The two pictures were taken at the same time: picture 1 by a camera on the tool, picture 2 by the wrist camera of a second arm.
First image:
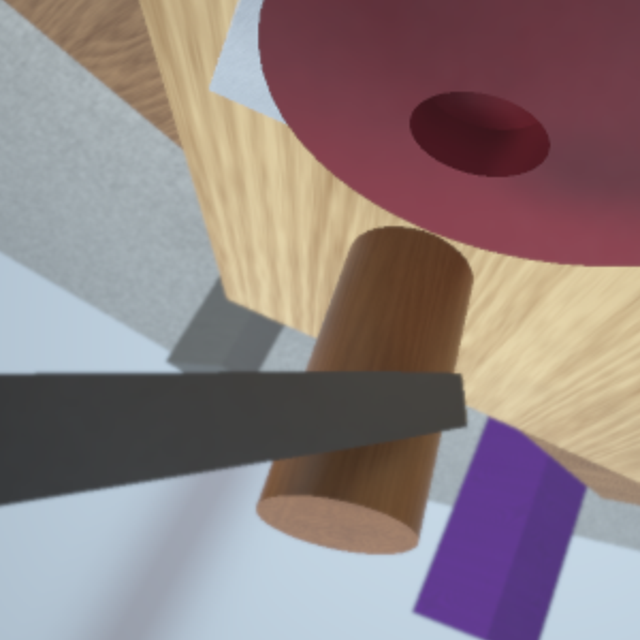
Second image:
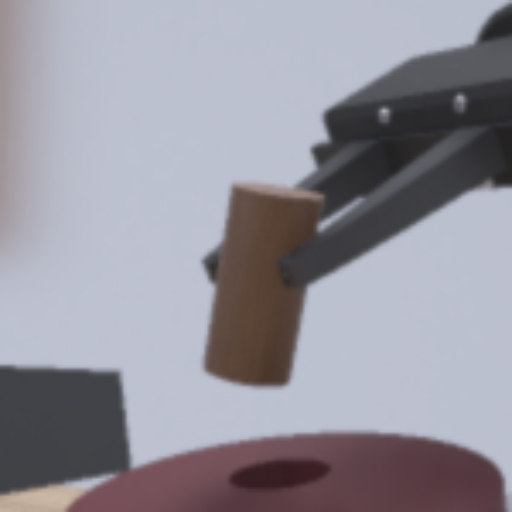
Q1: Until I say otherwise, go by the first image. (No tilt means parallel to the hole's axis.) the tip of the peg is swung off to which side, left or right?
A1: right
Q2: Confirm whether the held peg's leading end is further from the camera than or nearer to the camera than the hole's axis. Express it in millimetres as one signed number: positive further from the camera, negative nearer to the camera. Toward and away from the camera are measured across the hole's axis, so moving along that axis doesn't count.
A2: 10.9
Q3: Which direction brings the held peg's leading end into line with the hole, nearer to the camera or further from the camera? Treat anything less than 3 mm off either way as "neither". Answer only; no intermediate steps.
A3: nearer
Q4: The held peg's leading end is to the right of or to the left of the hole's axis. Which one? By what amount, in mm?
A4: 9.4 mm left
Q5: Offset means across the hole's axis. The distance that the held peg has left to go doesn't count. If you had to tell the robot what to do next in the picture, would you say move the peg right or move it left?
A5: I'd say move it right.
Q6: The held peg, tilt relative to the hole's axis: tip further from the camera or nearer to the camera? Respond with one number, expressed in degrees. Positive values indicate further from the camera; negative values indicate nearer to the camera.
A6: 17.5
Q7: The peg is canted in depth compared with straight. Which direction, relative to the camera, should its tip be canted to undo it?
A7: Toward the camera
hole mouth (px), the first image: (479, 138)
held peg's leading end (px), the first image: (411, 271)
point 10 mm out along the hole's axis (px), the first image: (472, 177)
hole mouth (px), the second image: (279, 473)
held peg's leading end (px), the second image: (246, 373)
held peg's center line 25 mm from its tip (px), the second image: (259, 298)
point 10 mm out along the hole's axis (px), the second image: (275, 443)
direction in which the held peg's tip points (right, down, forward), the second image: [-0.13, 0.96, 0.26]
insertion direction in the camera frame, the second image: [0.16, 0.98, 0.15]
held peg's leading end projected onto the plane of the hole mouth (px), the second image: (258, 464)
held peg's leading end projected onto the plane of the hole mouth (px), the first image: (435, 154)
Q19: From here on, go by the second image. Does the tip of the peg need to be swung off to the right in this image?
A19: Yes.
